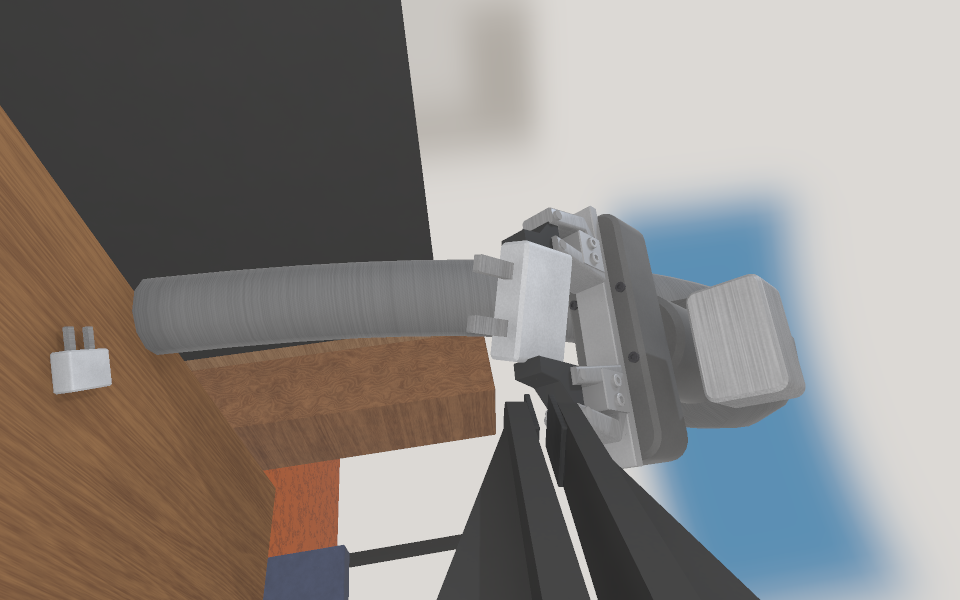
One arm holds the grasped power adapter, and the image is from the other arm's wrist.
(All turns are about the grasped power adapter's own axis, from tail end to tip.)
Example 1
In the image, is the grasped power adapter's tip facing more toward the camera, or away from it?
Toward
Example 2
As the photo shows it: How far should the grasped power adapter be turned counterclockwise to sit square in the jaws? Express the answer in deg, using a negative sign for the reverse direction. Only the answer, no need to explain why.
20
